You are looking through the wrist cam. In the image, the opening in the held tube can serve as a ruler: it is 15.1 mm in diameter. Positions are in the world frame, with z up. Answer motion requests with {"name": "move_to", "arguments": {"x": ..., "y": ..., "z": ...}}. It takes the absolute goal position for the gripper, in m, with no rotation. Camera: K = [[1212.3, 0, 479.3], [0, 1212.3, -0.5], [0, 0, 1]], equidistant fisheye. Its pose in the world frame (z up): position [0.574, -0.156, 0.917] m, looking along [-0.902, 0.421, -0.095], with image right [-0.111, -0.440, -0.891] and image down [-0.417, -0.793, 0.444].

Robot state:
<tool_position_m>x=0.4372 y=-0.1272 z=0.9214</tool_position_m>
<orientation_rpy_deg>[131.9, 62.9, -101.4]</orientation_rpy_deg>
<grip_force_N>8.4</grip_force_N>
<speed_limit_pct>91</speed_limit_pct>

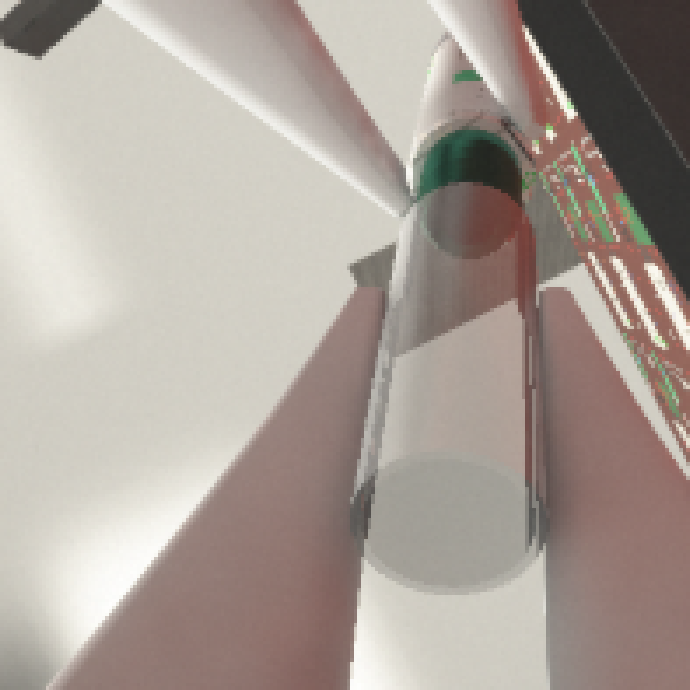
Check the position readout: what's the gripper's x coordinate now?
0.4372 m
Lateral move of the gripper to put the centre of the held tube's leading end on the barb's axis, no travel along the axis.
{"name": "move_to", "arguments": {"x": 0.4373, "y": -0.1271, "z": 0.9213}}
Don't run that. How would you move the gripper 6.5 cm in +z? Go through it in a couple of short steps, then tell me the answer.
Now at x=0.4372 y=-0.1272 z=0.9214
Move by x=0.0000 y=0.0000 z=0.0650
x: 0.4372 + 0.0000 = 0.4372
y: -0.1272 + 0.0000 = -0.1272
z: 0.9214 + 0.0650 = 0.9864
Answer: {"name": "move_to", "arguments": {"x": 0.4372, "y": -0.1272, "z": 0.9864}}
